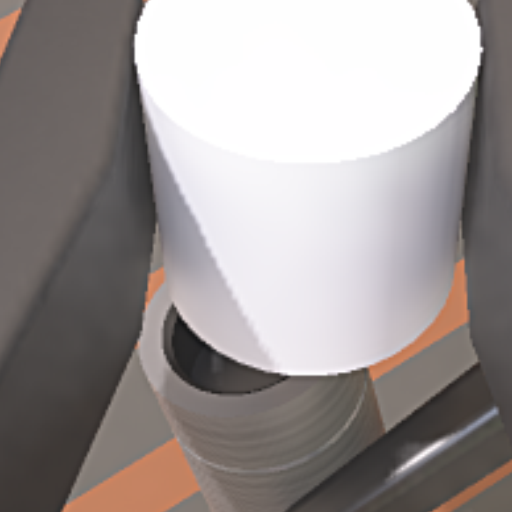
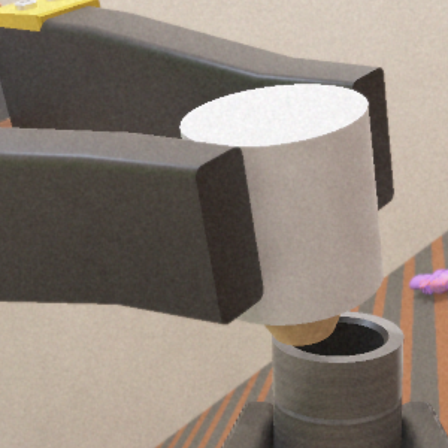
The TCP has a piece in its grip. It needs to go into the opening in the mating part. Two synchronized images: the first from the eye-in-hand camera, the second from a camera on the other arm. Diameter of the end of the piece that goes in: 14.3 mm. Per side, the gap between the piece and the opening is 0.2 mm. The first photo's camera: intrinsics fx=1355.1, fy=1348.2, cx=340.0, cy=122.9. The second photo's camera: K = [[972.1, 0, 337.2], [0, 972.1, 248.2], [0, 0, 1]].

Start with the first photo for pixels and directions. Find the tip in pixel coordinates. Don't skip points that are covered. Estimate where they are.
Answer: [310, 309]

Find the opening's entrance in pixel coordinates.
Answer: [244, 323]

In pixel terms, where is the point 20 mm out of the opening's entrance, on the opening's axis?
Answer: [193, 186]

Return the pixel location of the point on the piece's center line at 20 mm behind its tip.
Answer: [309, 165]

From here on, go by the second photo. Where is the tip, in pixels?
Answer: [303, 329]

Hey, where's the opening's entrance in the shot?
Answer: [337, 335]

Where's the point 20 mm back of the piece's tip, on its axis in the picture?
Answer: [287, 209]

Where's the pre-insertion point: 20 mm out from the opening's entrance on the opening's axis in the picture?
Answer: [337, 213]

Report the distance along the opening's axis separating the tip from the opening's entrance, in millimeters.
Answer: 3.2

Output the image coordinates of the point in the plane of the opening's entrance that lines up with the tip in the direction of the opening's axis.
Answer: [304, 348]

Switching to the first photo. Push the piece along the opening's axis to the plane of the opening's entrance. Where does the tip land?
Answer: [316, 329]

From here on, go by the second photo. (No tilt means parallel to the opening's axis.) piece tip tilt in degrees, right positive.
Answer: 6

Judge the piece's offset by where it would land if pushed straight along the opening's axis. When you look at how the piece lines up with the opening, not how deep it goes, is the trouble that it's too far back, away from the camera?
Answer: No

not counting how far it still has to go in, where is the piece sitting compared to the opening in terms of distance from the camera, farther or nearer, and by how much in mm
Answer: nearer, 5.0 mm

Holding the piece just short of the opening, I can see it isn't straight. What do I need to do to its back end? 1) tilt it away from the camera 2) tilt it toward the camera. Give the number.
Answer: 1

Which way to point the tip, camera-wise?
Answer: Toward the camera.
